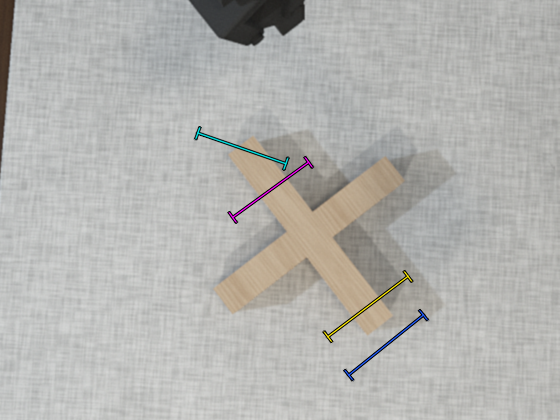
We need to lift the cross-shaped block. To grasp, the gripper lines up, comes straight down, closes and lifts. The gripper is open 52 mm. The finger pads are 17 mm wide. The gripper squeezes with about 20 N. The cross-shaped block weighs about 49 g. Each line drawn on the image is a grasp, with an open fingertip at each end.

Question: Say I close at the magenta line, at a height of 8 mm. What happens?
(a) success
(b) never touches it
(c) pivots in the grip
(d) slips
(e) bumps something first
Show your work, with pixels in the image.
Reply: Open fingertips: [232, 217] and [308, 162]
Way in: clear.
The fingers overlap it by 14 mm from their tips.
Width at the pads: 17 mm
Once gripped, the pads press on it head-on.
Weight: about 49 g
Center of mass: [309, 235], 33 mm horizontally from the middle of where it's gripped
The pads can hold that.
Answer: a
